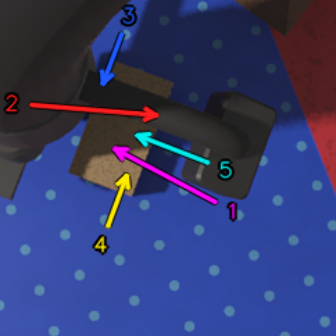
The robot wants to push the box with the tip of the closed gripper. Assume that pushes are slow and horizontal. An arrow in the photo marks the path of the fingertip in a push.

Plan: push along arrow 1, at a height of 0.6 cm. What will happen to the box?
It slides, and turns clockwise by about 25° (seen from above).

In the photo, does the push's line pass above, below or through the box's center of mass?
Below it

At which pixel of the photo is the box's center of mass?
(121, 128)

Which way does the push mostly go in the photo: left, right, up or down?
left
